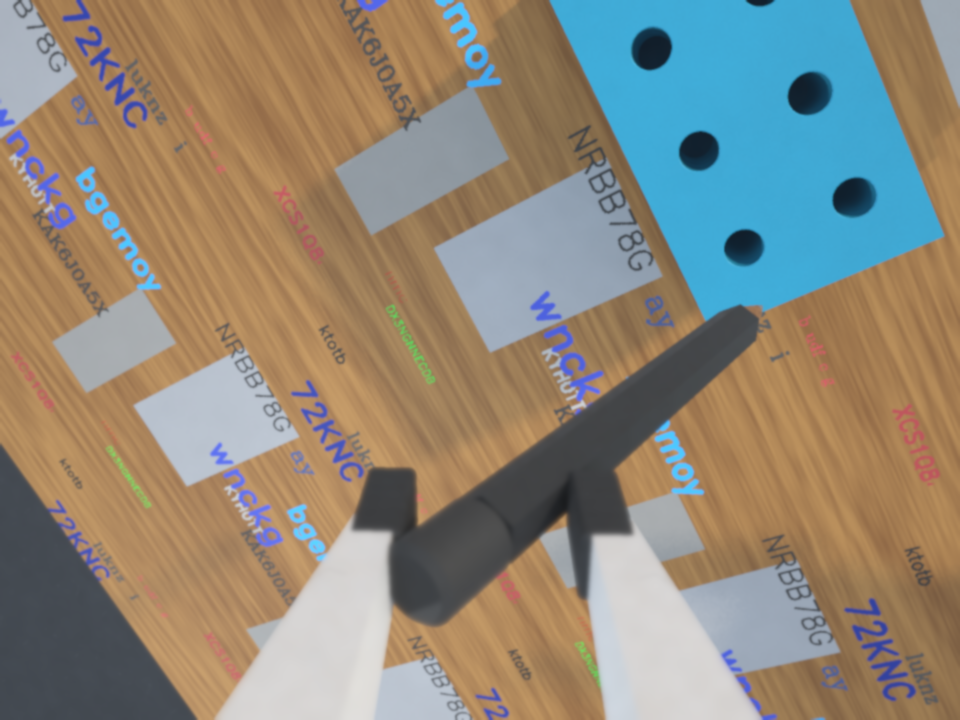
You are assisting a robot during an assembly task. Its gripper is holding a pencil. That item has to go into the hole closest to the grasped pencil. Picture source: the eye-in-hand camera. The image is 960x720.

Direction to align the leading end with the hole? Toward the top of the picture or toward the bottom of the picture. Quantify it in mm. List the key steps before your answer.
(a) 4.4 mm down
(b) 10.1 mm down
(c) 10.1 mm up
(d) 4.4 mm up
Leading end at [761, 307], hole at [743, 248]
Gap along the axis ≈ 49.2 mm
Pushed straight in, it lands at [744, 262]
Its miss has a component of 14.2 px toward the bottom of the picture
Scale that way ≈ 3.22 px/mm
Offset = 14.2 / 3.22 = 4.4 mm
So: d

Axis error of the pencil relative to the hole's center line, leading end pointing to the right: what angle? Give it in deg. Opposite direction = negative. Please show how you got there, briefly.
Leading end at [761, 307]
50 mm back along its center line: [687, 366]
If it were straight, that would be at [788, 382]
The difference has a component of 100.7 px to the left
At about 5.54 px/mm, that's 100.7 / 5.54 = 18.2 mm
Its rear end leans asin(18.2 / 50) = 21° that way, so its leading end points to the right
So: +21

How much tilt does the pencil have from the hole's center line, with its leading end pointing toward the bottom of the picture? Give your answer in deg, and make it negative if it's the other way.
0

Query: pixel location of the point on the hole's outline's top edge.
[746, 229]

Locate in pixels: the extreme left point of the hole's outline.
[724, 247]

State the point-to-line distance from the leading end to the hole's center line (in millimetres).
4.5 mm
